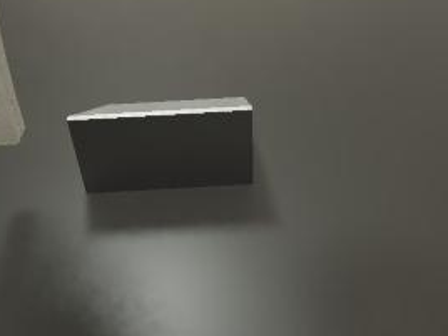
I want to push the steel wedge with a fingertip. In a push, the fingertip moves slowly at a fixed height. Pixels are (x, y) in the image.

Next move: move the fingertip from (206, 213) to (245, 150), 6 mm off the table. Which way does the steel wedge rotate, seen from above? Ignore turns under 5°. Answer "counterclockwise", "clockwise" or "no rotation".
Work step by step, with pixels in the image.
In the image, it goes mostly up.
The center of mass is at (169, 131). Projected to the push's height, it's at (170, 141).
The push's line passes right of the center of mass.
Pushing up, right of the center of mass, turns it counterclockwise.
Answer: counterclockwise
